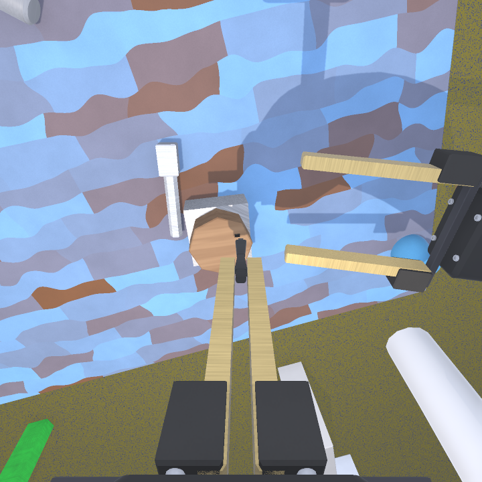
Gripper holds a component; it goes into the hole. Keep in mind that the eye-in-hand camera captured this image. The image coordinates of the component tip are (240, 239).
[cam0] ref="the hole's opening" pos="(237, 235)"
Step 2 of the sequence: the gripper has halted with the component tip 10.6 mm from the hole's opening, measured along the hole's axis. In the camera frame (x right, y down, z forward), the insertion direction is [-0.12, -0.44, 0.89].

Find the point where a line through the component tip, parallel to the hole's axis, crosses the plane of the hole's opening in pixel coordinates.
(239, 234)
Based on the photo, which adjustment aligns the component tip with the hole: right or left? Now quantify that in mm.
2.1 mm left
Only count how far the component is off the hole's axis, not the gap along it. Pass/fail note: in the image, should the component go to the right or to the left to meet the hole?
To the left
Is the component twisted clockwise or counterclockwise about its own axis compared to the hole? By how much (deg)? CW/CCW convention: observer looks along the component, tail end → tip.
Unclear from this view: probably between 18° clockwise and 36° counterclockwise. A closer look or another angle would help.
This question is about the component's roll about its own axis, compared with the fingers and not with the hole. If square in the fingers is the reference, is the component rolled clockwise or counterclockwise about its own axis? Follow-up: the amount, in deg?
Hard to tell from this view: probably between 8° clockwise and 46° counterclockwise. I'd look again from closer, or from another side.
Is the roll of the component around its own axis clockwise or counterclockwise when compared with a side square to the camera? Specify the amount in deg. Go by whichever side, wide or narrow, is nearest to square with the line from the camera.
Hard to tell from this view: somewhere between 42° clockwise and 12° counterclockwise. I'd look again from closer, or from another side.
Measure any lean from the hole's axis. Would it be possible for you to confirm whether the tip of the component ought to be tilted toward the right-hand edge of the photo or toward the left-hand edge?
It ought to be tilted toward the left-hand edge.
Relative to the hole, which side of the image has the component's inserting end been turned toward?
Right
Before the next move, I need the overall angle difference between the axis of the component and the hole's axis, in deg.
7
